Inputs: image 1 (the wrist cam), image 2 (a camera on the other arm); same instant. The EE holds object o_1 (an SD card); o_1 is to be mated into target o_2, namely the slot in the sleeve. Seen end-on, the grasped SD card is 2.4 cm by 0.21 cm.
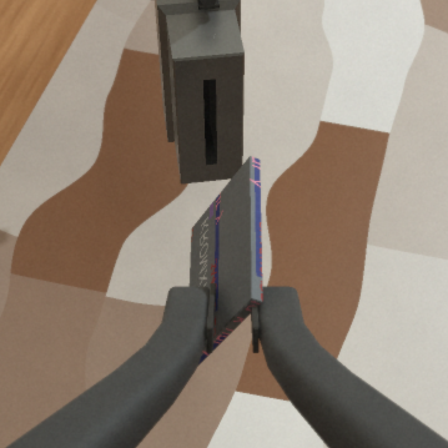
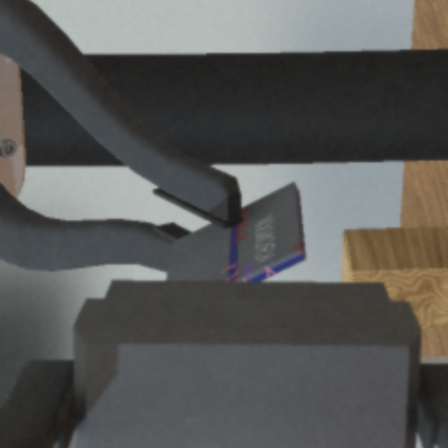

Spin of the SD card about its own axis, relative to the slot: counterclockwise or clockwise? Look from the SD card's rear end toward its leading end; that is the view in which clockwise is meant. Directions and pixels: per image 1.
clockwise

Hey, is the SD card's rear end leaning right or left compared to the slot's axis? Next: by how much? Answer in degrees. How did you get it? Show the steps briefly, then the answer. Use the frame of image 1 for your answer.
Leading end at (224, 194)
30 mm back along its center line: (222, 325)
If it were straight, that would be at (247, 324)
The difference has a component of 25.2 px left
At about 5.8 px/mm, that's 25.2 / 5.8 = 4.3 mm
Its rear end leans asin(4.3 / 30) = 8° that way, so its leading end points right
=> left, 8 deg

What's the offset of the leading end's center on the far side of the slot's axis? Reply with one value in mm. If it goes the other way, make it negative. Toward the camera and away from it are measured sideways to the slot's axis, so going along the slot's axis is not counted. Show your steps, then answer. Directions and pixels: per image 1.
Image 1: leading end at (224, 194), slot at (210, 124)
Image 2: leading end at (232, 288), slot at (247, 331)
Let g be the gap along the axis, d the offset away from image 1's camera, and s the offset to the right in image 1
s ≈ 0.1 mm
In image 1 it looks 13.7 mm out along the axis: 0.7 g + 0.71 d = 13.7
In image 2 it looks -2.3 mm across the axis (right is positive): 0.99 d - 0.11 s = -2.3
Solving: g = 21.9 mm, d = -2.3 mm
=> -2.3

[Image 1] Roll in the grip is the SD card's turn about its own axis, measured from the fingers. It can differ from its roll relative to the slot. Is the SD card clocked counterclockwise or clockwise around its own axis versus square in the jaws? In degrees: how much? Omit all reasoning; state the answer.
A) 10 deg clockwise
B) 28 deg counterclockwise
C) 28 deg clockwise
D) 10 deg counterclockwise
C
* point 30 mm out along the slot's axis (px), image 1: (230, 234)
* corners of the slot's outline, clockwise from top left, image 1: (203, 80), (215, 79), (217, 164), (205, 165)
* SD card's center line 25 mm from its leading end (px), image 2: (234, 230)
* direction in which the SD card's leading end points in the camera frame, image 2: [-0.01, 0.40, -0.92]
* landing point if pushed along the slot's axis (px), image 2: (229, 330)
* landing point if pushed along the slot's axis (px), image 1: (209, 116)

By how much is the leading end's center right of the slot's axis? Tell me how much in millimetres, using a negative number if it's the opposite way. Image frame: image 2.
-2.3
